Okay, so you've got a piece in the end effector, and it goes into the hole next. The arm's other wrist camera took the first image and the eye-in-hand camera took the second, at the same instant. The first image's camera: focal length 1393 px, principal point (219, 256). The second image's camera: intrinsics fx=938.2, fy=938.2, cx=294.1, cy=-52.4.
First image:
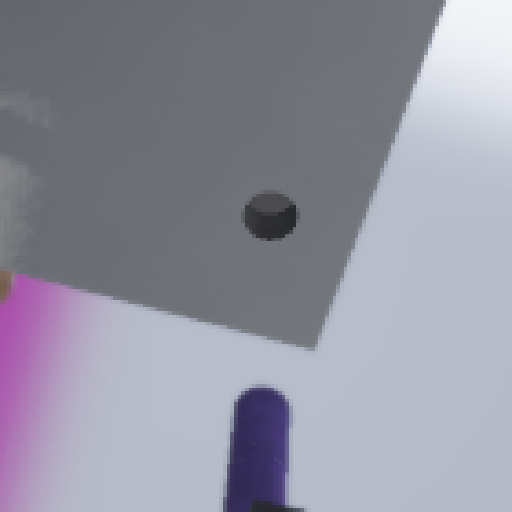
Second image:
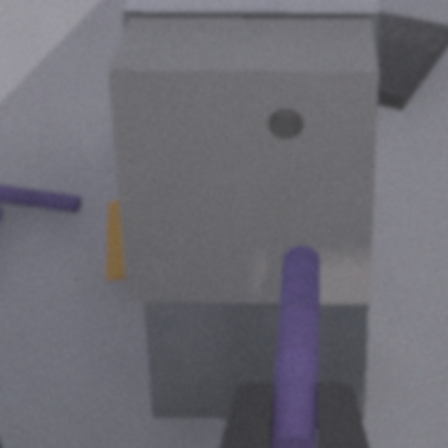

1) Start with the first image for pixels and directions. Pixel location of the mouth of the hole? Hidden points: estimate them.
(270, 216)

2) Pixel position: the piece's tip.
(262, 410)

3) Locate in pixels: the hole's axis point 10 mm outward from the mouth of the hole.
(271, 254)

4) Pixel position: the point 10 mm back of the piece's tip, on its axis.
(257, 467)

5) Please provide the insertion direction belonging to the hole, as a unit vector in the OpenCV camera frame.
[0.02, -0.47, 0.88]

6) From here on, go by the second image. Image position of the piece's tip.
(301, 260)

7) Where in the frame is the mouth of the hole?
(285, 124)

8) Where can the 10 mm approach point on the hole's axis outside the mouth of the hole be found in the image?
(284, 154)

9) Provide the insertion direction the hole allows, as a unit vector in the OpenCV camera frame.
[0.02, -0.36, 0.93]

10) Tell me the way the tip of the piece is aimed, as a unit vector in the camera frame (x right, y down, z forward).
[0.04, -0.41, 0.91]

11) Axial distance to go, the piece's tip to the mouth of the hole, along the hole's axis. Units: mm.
37.7 mm

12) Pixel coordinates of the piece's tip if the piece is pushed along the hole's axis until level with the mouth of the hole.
(303, 124)

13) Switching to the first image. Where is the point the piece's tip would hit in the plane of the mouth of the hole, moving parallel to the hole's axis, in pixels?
(261, 239)

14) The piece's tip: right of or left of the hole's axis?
left

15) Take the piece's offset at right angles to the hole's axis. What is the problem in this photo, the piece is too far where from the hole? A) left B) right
A

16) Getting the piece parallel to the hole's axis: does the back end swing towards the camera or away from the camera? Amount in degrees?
away, 2°

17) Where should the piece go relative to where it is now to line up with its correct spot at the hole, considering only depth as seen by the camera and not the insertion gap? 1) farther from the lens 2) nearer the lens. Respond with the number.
2

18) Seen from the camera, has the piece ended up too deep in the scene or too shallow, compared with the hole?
Too deep
